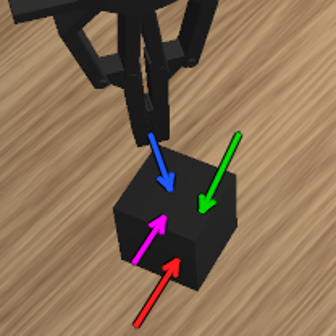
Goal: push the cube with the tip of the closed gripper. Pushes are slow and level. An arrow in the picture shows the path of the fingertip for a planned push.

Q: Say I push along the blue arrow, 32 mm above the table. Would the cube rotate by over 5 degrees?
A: No
